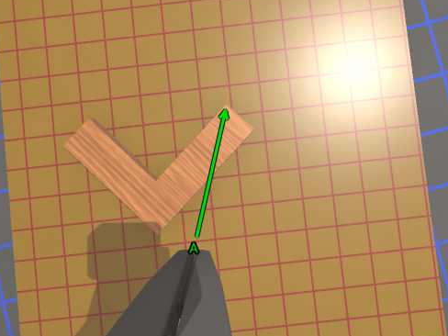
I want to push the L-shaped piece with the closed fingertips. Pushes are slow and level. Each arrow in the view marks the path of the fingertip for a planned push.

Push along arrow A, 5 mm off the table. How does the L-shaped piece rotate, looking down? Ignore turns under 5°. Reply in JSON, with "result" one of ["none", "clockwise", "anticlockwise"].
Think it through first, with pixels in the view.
The push goes from [196, 236] to [225, 110].
In the view, it goes mostly up.
The center of mass is at [161, 166].
The push's line passes right of the center of mass.
Pushing up, right of the center of mass, turns it counterclockwise.
Answer: {"result": "anticlockwise"}
